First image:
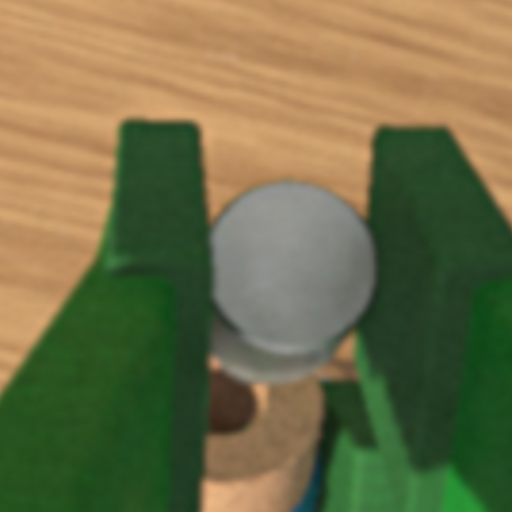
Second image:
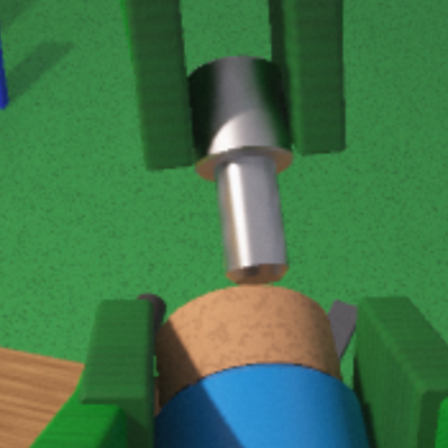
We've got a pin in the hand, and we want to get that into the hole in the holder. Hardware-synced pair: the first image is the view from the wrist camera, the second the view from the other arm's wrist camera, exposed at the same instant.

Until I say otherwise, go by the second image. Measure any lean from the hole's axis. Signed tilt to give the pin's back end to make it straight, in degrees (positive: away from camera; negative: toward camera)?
+27°
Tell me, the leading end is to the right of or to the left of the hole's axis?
Right
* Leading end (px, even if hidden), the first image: (254, 343)
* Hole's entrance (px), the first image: (216, 395)
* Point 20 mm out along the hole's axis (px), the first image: (227, 287)
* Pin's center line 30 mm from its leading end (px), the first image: (284, 278)
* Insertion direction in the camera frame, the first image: [-0.04, 0.81, 0.58]
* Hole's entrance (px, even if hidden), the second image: (243, 340)
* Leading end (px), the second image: (258, 280)
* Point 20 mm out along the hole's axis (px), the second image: (228, 241)
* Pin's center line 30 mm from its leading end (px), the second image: (236, 105)
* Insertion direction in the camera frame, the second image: [0.07, 0.73, -0.68]
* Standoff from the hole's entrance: 11 mm
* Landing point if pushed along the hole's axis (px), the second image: (268, 335)
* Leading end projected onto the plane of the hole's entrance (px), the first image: (247, 398)
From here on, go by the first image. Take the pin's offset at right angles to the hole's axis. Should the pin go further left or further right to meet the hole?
left
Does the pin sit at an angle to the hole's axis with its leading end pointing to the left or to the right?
Left
